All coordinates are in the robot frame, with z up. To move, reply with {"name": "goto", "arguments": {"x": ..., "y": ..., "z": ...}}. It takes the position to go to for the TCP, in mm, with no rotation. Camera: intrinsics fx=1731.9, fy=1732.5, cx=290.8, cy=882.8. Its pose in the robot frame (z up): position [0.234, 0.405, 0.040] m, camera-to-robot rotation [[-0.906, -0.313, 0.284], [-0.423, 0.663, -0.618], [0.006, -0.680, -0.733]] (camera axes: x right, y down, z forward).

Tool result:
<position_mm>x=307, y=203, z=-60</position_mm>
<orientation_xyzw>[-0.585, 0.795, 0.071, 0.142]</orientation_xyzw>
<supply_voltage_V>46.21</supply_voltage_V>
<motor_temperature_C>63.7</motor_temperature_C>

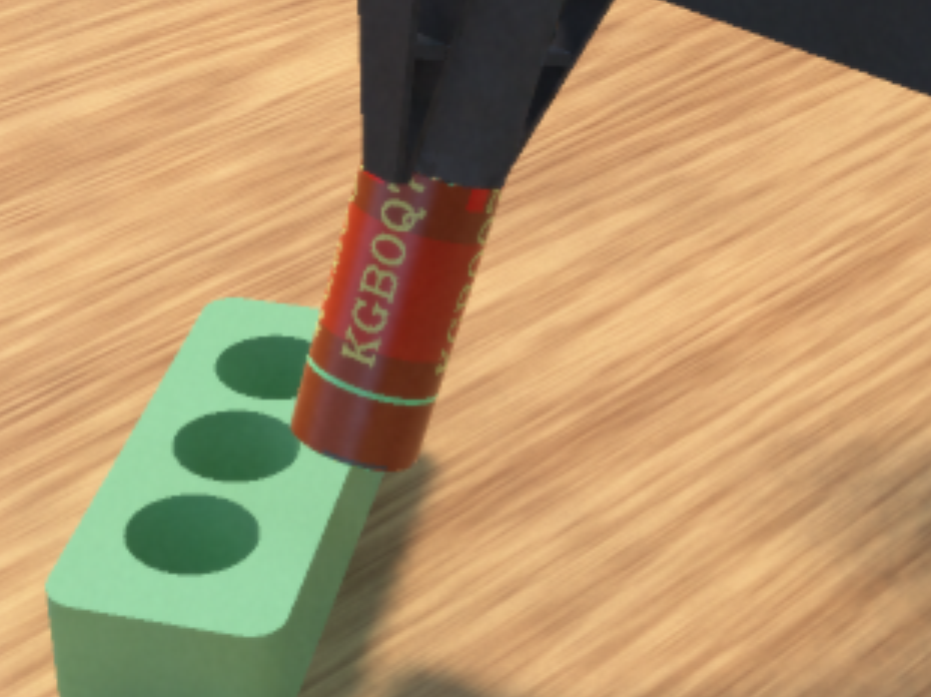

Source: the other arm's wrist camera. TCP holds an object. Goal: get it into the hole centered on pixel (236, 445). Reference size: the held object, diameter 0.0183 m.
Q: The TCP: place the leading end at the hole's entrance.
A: {"name": "goto", "arguments": {"x": 330, "y": 193, "z": -73}}
